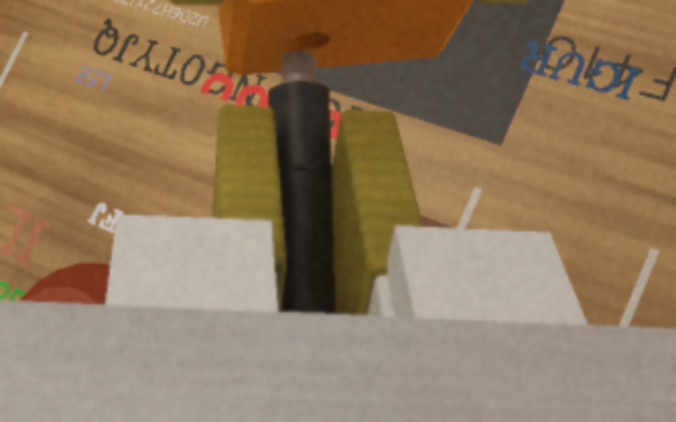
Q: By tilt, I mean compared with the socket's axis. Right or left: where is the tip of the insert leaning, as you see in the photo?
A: right

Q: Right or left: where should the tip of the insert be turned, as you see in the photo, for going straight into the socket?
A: left

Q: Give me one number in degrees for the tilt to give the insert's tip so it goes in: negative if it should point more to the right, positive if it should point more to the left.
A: +7°

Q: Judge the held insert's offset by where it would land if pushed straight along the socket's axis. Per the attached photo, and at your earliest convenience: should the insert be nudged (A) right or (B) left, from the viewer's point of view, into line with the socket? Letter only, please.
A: A

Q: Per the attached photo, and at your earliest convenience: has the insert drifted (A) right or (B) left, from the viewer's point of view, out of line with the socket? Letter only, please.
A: B

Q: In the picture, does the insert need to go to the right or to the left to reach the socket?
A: It needs to go to the right.

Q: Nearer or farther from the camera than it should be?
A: farther

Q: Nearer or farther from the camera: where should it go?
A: nearer

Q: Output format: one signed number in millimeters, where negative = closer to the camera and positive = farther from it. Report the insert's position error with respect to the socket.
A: 3.3
